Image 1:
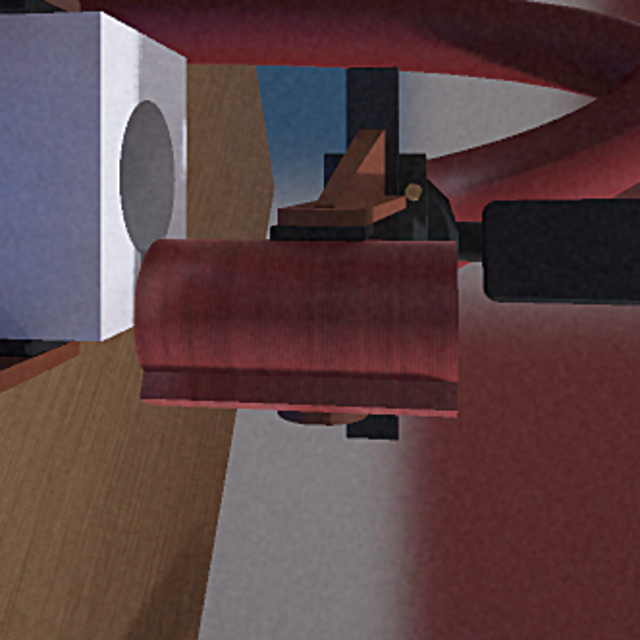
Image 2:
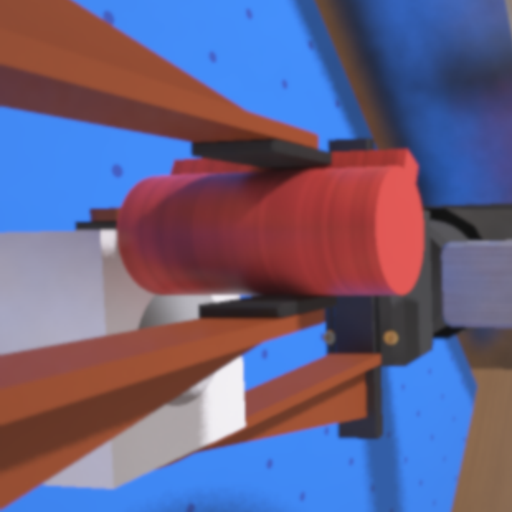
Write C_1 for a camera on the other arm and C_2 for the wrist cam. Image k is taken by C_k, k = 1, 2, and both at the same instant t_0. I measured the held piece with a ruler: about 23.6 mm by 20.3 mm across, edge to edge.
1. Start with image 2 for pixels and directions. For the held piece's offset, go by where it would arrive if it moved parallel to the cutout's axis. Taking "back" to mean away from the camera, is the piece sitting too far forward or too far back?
too far forward
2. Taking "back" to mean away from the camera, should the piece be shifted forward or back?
back
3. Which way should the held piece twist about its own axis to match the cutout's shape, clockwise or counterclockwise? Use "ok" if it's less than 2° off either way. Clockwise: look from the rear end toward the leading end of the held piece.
Counterclockwise
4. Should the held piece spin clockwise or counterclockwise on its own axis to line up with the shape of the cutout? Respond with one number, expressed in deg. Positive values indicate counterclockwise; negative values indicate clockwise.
25
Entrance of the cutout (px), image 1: x=149, y=178
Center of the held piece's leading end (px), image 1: x=159, y=308
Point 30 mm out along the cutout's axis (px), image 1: x=361, y=177
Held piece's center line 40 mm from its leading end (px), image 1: x=436, y=314
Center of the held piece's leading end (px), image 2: x=164, y=235
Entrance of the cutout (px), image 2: x=183, y=342
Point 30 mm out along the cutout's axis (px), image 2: x=341, y=344
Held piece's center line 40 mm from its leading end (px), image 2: x=386, y=231
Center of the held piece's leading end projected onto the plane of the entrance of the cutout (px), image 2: x=163, y=235
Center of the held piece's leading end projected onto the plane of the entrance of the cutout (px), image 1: x=158, y=308
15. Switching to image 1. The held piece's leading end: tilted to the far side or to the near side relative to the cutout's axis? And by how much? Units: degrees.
0°
